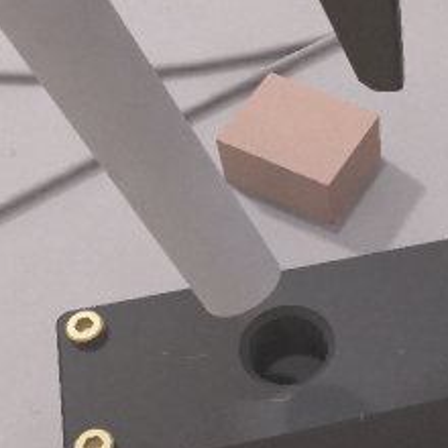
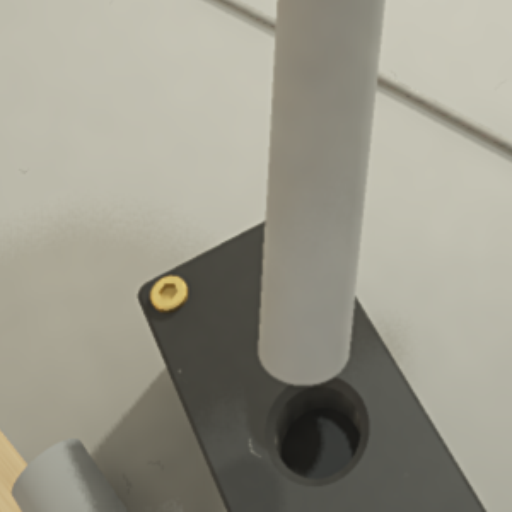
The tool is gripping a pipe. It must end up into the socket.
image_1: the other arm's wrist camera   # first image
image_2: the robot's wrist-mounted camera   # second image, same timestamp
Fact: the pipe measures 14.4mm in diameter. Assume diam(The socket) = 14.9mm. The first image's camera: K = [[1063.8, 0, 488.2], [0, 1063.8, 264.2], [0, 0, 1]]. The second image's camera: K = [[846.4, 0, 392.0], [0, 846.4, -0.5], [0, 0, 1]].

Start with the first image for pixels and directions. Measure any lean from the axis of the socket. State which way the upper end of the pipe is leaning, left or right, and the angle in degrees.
Left, 17 degrees
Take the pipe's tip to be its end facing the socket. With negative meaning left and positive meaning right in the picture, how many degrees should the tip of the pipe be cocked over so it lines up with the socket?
-17°
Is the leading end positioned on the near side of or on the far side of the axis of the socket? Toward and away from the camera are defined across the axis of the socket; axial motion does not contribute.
Far side
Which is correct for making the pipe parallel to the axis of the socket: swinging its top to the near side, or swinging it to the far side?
Near side
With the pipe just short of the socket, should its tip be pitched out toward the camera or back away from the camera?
Back away from the camera
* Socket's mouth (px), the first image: [287, 345]
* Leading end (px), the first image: [242, 285]
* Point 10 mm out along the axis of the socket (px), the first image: [281, 317]
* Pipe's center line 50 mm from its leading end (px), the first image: [76, 43]
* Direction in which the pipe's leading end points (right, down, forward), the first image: [0.32, 0.69, 0.65]
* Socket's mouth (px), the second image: [317, 428]
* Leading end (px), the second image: [304, 349]
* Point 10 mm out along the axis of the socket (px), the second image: [313, 407]
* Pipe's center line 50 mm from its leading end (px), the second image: [326, 67]
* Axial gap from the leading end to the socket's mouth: 19.7 mm
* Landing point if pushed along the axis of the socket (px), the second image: [312, 393]
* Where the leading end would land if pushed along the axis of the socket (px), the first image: [256, 342]
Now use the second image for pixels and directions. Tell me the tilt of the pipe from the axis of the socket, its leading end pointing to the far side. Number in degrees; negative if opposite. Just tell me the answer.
-23
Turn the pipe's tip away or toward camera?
away
